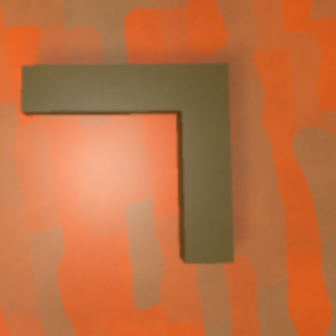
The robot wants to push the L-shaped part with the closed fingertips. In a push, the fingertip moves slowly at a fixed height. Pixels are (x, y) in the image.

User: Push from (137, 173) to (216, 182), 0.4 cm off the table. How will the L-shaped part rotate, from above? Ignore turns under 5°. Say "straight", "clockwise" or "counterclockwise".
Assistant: counterclockwise
